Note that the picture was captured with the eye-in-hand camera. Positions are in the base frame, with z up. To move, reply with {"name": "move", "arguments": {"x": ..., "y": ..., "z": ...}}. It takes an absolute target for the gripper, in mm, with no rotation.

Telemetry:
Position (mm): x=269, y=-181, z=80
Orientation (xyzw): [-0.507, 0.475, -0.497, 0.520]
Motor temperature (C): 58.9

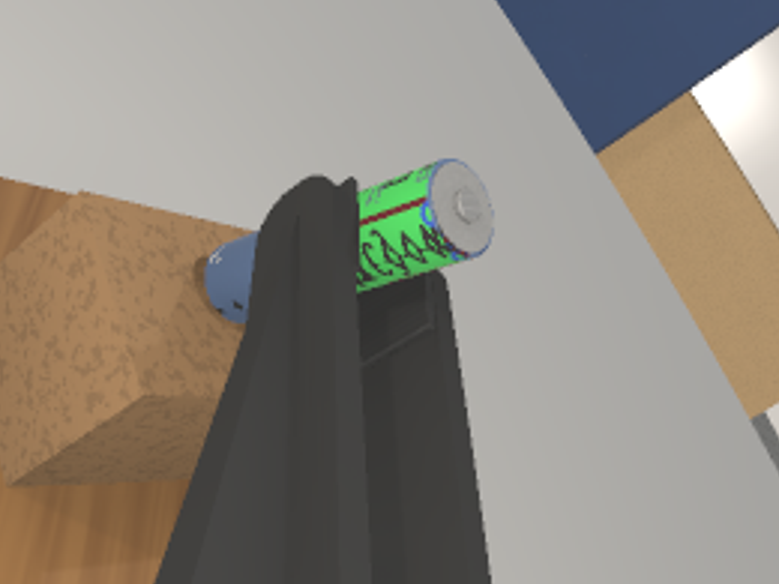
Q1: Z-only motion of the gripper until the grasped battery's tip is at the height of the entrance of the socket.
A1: {"name": "move", "arguments": {"x": 269, "y": -181, "z": 77}}
